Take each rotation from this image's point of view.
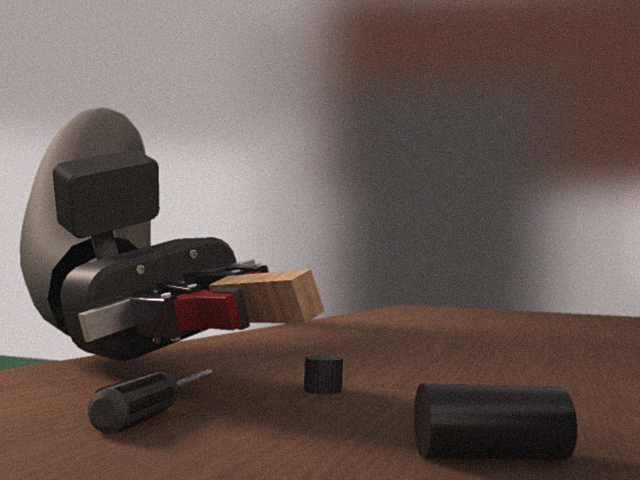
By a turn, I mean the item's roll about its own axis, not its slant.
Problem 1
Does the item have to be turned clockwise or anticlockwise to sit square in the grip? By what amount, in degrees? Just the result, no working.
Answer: 5.8° clockwise
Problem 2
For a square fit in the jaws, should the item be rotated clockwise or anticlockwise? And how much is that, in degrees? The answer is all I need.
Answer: 5.8° clockwise
